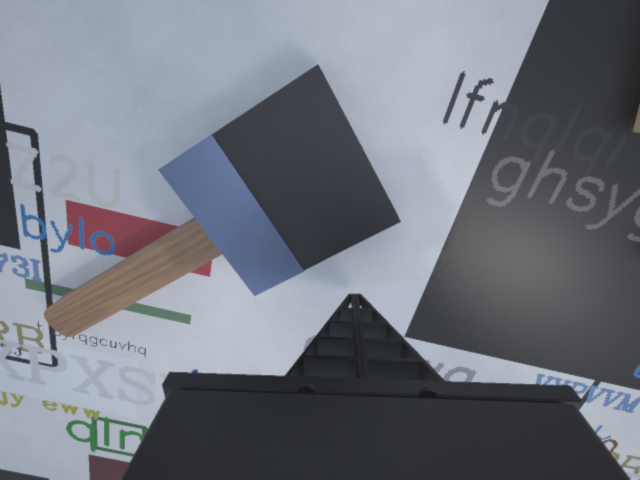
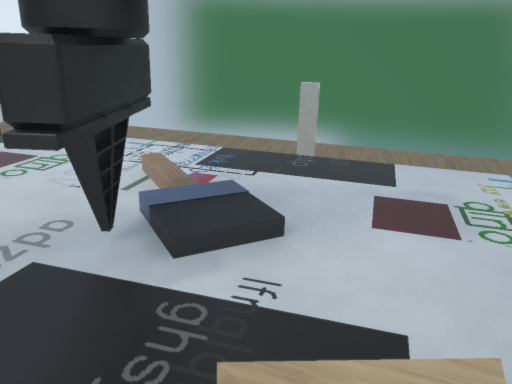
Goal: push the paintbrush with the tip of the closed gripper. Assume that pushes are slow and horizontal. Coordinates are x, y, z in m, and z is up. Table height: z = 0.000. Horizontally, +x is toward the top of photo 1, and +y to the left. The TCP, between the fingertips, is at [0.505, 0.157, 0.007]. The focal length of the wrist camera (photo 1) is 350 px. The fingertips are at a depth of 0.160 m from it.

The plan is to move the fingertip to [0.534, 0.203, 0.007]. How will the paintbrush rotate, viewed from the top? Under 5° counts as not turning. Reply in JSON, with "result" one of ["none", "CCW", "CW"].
{"result": "none"}

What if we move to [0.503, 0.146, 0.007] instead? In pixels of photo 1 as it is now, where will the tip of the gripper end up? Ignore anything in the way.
[378, 301]

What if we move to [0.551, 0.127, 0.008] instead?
[434, 204]

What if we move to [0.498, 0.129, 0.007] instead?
[415, 311]
